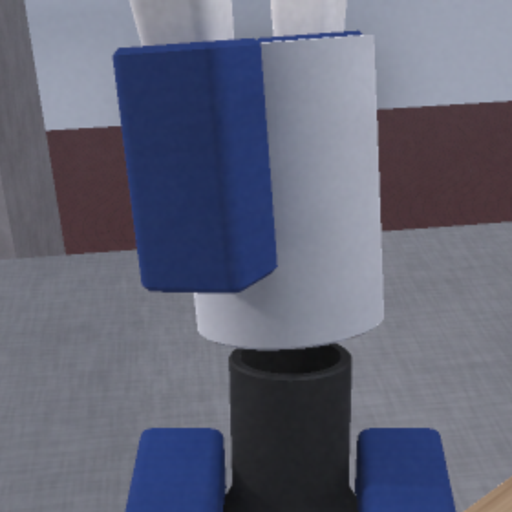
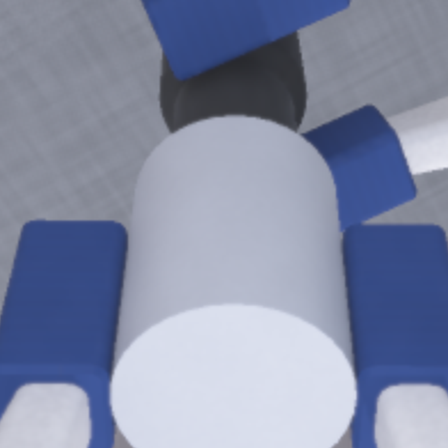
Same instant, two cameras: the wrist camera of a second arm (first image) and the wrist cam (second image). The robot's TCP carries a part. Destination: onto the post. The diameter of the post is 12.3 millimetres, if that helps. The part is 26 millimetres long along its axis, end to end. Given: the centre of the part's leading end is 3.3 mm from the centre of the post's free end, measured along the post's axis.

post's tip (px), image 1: (290, 355)
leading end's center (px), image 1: (290, 323)
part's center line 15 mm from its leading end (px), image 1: (279, 165)
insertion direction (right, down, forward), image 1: [0.00, 0.91, 0.42]
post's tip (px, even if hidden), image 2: (237, 182)
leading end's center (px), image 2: (235, 201)
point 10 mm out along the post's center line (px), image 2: (239, 239)
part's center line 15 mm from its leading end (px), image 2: (234, 307)
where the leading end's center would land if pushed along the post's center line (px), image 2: (235, 183)
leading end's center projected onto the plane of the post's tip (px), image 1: (290, 354)
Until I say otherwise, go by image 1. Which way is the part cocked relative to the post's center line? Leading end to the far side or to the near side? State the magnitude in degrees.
3.1° to the near side
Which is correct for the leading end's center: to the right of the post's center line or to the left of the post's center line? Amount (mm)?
0 mm
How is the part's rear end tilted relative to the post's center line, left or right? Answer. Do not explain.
left
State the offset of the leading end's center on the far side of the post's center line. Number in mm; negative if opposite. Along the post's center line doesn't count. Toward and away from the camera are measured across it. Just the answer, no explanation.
0
